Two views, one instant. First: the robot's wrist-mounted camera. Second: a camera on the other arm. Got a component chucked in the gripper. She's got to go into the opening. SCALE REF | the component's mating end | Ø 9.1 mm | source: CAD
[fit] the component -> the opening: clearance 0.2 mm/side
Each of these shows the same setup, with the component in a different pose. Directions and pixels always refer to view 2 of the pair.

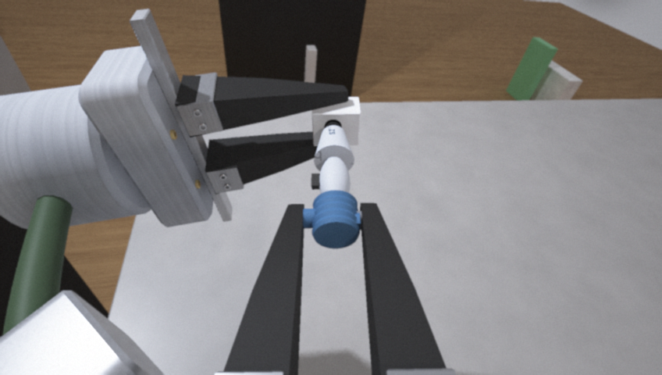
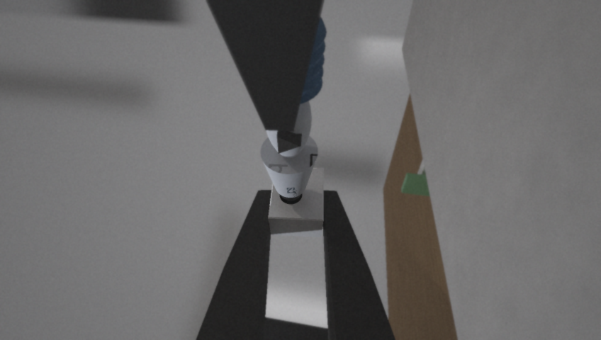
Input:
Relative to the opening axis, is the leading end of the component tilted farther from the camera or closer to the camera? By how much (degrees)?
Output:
0°

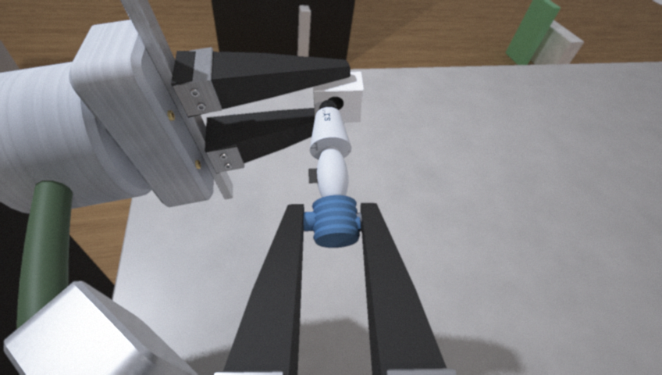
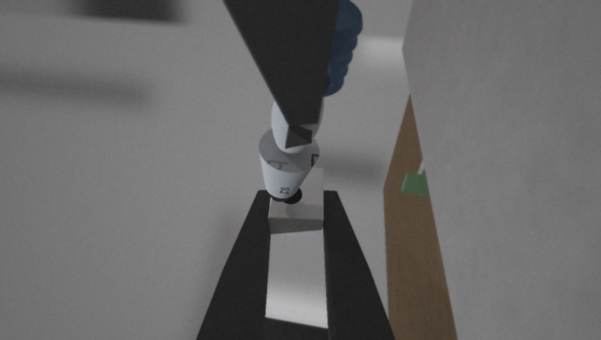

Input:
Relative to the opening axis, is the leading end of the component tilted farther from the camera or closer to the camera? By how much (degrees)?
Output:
0°

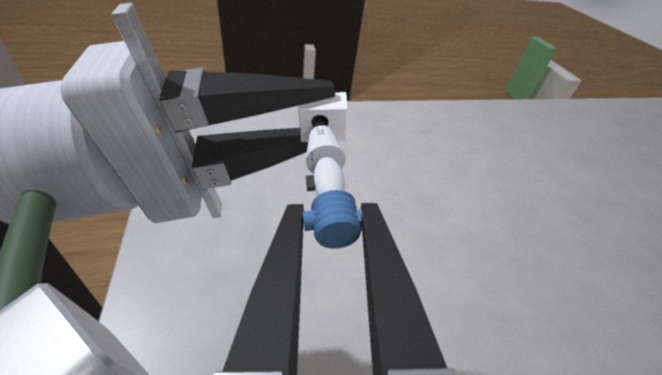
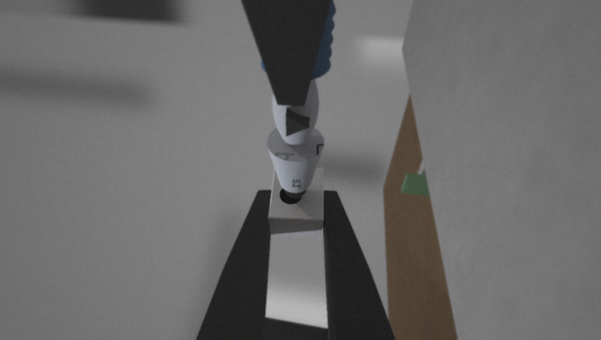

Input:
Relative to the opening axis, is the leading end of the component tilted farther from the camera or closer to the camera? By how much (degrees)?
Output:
Closer, 6°

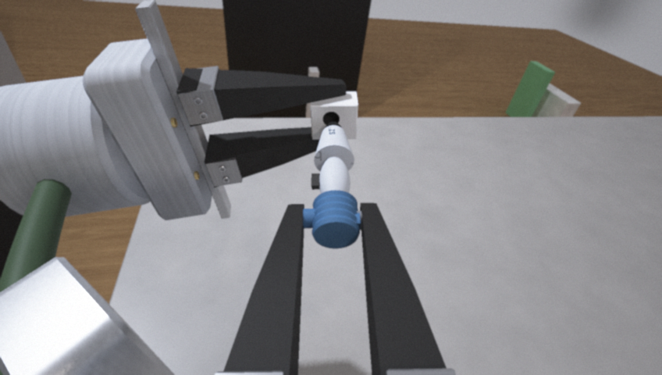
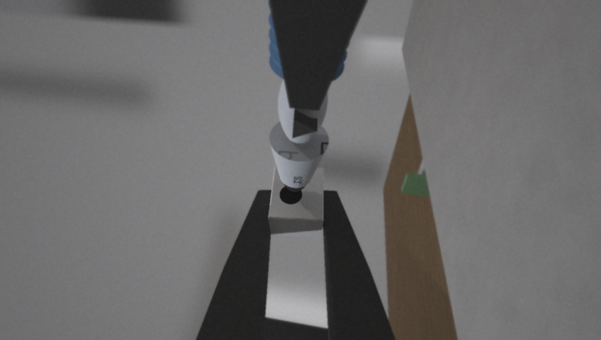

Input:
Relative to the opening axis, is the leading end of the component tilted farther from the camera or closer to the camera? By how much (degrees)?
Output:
0°

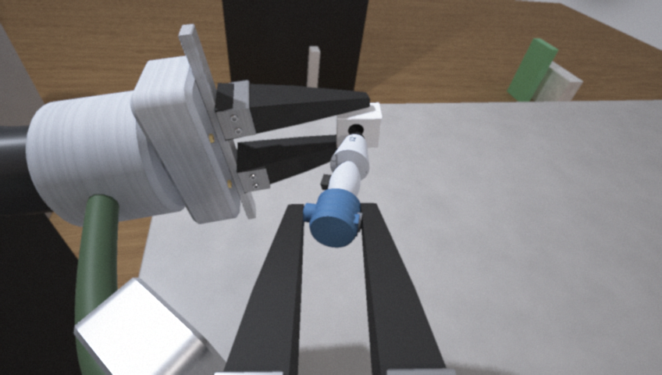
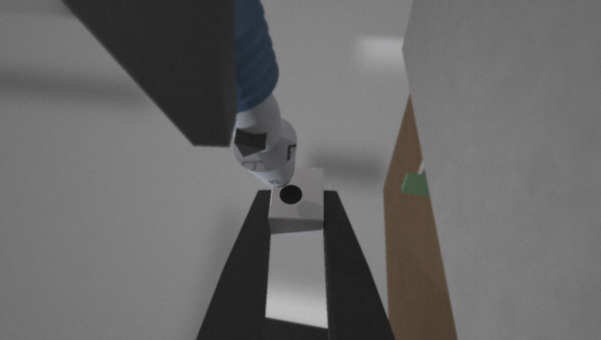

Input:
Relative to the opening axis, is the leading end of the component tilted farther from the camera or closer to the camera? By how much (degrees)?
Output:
Farther, 11°

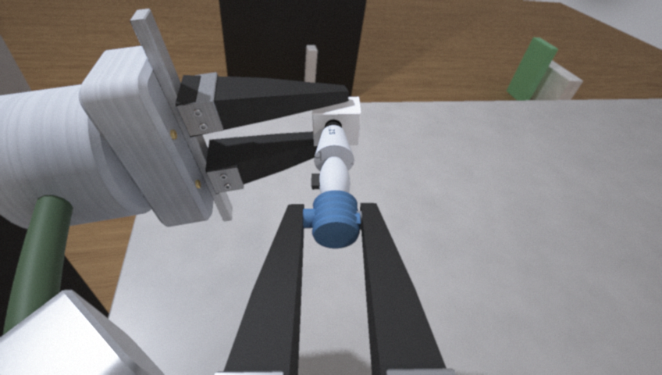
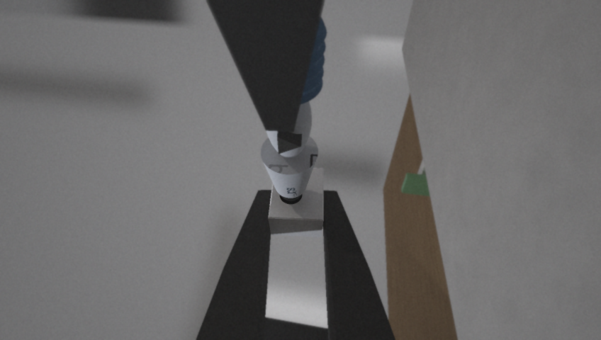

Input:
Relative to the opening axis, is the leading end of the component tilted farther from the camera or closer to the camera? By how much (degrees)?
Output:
0°
